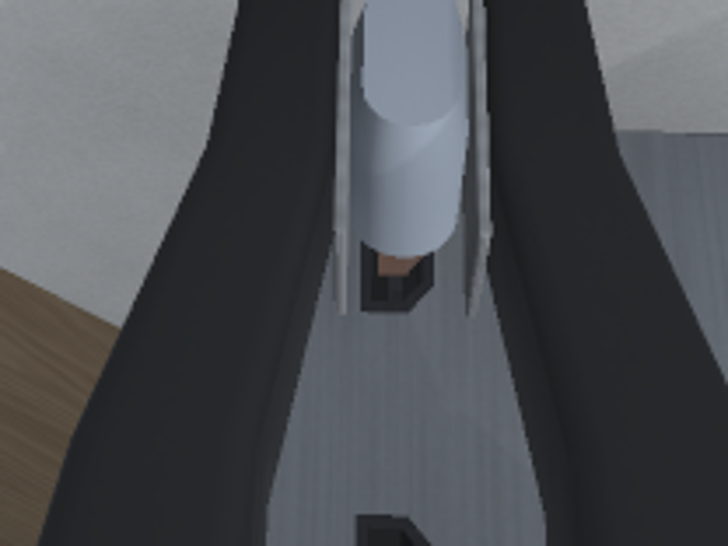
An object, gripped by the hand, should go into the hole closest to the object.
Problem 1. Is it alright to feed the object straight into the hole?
Yes. It's lined up and straight, so guide it straight in.
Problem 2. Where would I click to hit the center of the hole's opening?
(397, 236)
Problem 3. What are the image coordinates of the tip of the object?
(400, 211)
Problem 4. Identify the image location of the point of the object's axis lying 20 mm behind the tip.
(407, 112)
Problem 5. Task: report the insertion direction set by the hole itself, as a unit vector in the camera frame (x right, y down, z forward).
[0.05, 0.54, 0.84]
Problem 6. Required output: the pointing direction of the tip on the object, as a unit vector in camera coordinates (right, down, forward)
[0.05, 0.54, 0.84]
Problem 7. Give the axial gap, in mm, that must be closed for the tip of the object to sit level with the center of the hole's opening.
5.8 mm
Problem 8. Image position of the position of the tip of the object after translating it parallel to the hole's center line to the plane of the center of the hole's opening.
(399, 236)
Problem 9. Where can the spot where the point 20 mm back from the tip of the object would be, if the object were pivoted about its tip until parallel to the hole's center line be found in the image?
(406, 112)
